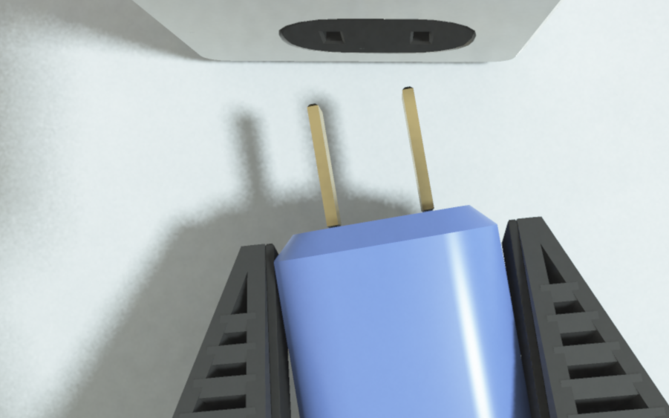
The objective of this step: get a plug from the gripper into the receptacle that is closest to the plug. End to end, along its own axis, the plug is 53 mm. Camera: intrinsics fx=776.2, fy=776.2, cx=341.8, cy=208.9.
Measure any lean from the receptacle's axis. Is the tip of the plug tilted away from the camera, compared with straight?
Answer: Yes
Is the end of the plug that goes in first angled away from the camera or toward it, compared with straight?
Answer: away
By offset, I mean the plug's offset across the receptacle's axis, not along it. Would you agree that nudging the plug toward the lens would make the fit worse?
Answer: Yes
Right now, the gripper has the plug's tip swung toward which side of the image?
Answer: Left
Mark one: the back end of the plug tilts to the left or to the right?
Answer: right
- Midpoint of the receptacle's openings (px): [376, 38]
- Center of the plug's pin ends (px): [360, 98]
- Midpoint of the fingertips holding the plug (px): [390, 242]
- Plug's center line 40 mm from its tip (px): [410, 392]
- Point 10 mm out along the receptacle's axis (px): [375, 108]
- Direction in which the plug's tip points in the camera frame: [-0.17, -0.99, 0.04]
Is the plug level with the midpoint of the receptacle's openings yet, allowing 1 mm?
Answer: No
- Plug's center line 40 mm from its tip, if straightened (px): [355, 394]
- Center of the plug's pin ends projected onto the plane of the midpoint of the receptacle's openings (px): [361, 28]
